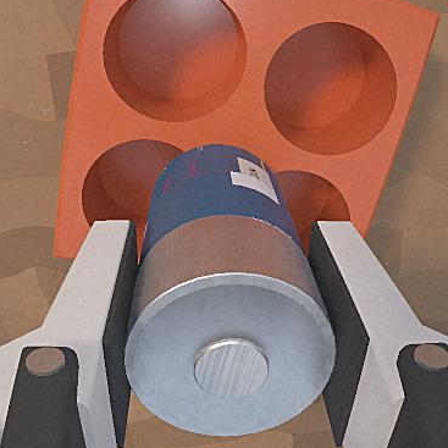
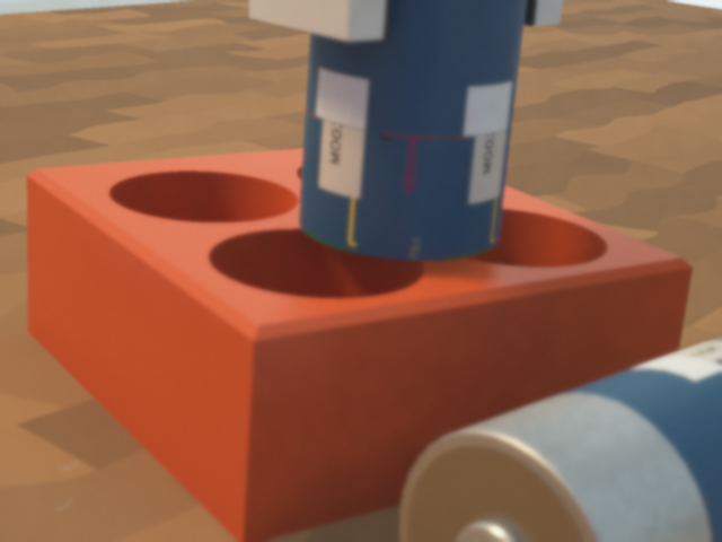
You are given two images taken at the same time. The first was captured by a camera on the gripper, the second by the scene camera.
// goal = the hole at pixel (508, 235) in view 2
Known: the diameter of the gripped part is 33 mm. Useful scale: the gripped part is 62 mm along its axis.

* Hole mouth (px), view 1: (289, 229)
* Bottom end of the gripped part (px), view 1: (216, 206)
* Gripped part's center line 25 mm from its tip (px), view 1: (220, 253)
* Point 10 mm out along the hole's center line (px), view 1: (296, 247)
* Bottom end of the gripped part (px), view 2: (398, 229)
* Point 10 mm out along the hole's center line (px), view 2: (515, 178)
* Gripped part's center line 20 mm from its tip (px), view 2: (409, 110)
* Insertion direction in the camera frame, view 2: [-0.08, 0.94, 0.32]
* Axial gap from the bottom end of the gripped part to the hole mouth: 2.2 mm
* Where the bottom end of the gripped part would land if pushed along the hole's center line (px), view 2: (397, 242)
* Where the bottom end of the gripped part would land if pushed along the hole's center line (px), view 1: (216, 202)

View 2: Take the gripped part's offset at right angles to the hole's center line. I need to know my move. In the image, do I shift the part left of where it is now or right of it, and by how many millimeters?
Right of it, 18.4 mm

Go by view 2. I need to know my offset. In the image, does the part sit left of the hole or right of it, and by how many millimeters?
Left of it, 18.4 mm

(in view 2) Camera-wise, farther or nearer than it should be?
Nearer

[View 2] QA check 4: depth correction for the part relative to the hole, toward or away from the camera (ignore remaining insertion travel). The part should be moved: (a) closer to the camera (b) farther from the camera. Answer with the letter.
b
